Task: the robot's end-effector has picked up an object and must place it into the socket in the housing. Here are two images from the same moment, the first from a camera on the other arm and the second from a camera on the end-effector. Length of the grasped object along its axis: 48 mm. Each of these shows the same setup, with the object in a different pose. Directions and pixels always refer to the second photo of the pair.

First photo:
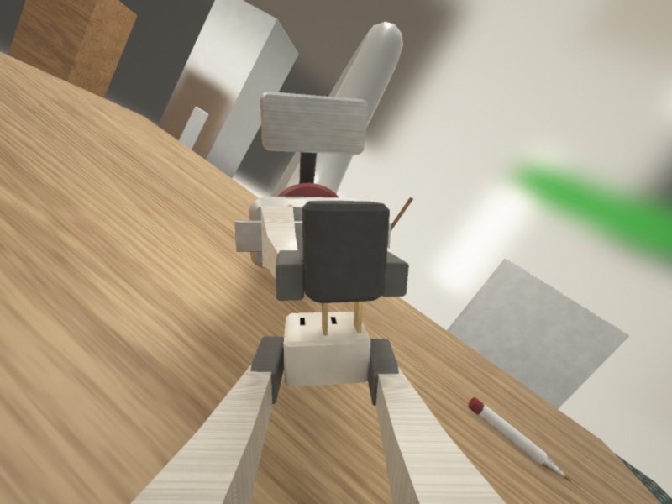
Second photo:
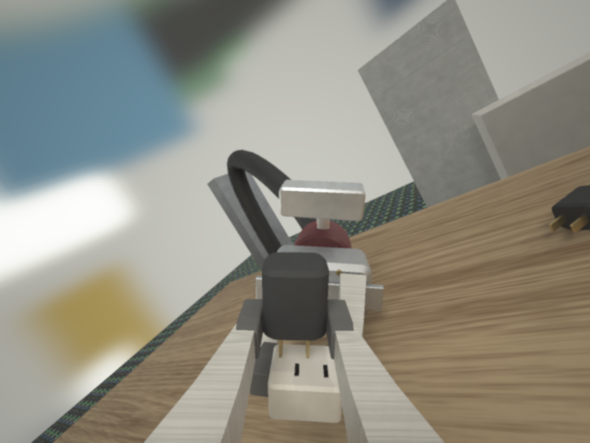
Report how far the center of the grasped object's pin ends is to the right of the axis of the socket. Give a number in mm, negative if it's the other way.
-8.1

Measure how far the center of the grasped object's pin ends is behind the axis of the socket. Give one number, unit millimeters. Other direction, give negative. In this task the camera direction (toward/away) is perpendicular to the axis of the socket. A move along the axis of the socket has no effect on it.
9.1

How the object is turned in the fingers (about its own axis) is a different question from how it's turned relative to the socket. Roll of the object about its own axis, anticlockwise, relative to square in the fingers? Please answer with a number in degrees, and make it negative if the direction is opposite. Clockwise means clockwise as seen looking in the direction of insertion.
0

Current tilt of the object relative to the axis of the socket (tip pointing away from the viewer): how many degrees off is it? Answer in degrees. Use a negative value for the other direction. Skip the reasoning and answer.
0

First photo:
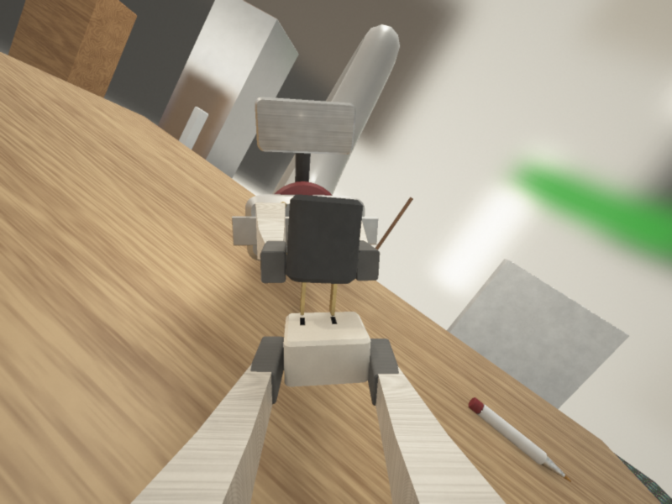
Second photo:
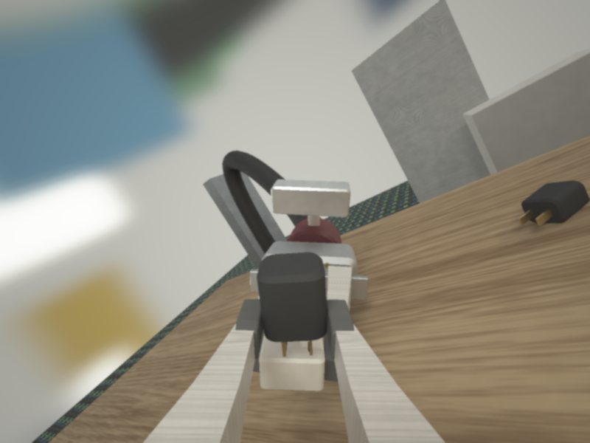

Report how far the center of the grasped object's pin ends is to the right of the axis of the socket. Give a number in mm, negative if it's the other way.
0.2

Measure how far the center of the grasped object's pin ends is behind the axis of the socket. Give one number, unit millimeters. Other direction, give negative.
-4.7

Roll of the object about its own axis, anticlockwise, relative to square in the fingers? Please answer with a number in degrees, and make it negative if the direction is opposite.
0

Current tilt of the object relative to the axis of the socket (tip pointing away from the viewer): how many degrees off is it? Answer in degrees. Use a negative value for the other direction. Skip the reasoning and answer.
4

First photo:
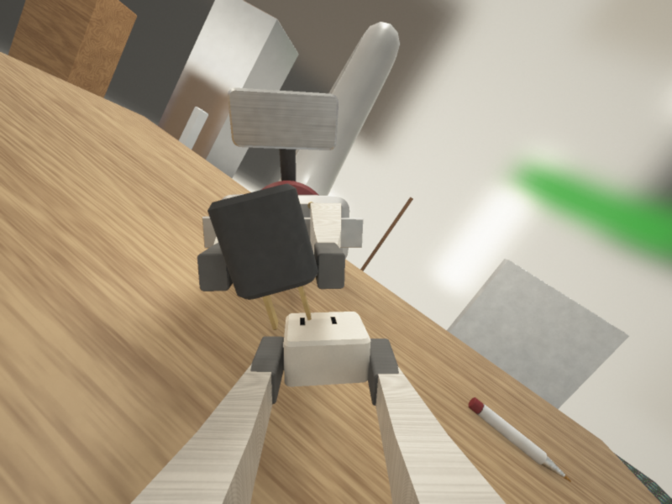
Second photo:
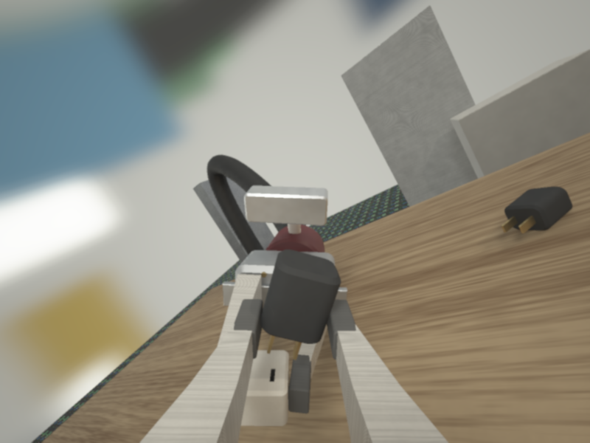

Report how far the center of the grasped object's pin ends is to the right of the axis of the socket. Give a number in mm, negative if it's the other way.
11.0

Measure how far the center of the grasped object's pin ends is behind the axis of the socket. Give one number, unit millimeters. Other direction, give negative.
7.6

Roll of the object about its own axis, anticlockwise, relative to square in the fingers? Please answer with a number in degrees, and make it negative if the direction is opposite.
0

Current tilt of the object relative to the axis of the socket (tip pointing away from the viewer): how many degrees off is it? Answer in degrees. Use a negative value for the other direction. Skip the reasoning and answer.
2

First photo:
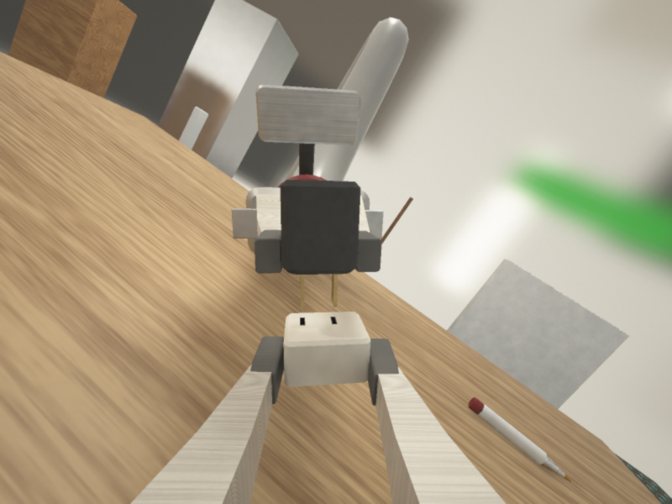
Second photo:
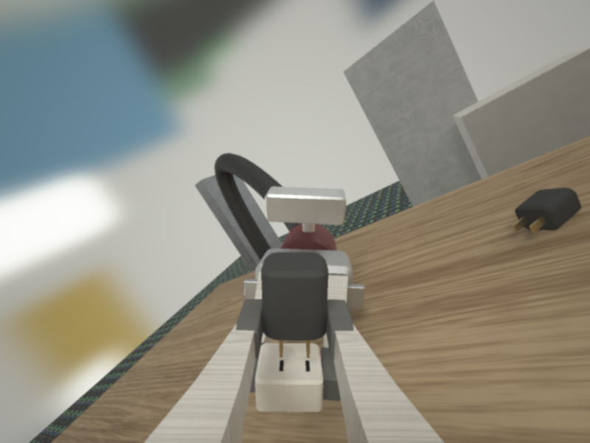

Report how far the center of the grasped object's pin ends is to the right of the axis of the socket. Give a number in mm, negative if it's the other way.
0.0

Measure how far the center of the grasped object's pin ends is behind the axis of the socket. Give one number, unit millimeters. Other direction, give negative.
0.0

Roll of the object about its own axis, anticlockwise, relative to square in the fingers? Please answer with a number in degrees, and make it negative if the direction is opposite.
0

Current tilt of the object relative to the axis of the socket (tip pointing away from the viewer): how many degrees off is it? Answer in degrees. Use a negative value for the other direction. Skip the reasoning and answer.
0
